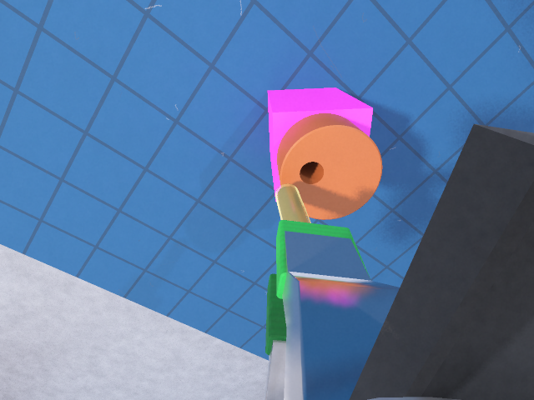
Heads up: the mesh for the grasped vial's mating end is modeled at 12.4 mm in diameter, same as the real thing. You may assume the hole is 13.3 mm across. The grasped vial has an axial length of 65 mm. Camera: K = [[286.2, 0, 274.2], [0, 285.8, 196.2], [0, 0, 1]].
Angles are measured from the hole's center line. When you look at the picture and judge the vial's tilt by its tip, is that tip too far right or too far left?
The tip is too far left.
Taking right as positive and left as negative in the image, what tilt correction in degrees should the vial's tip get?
3°
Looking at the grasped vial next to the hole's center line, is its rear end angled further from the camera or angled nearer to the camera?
further
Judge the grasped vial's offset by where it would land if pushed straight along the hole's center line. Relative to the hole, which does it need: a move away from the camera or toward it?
toward
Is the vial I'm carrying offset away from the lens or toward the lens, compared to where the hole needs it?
It's offset away from the lens.
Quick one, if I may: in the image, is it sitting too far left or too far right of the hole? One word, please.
left
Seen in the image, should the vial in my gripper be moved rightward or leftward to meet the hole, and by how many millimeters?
Rightward, 15.9 mm
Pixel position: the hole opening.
(311, 173)
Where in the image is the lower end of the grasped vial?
(286, 193)
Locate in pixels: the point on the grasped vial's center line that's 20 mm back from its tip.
(293, 213)
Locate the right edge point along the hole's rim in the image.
(323, 169)
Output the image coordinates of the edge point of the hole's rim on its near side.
(308, 162)
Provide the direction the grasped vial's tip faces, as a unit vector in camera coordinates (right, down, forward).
[-0.12, -0.49, 0.86]
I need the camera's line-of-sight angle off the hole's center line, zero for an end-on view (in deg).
25°
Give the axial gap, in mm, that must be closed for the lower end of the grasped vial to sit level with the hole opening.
8.8 mm
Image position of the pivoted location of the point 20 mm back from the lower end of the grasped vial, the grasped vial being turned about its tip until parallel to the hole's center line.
(290, 213)
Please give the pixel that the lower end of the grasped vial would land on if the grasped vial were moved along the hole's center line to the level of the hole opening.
(285, 186)
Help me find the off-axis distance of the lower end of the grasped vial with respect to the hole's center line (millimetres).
16.1 mm
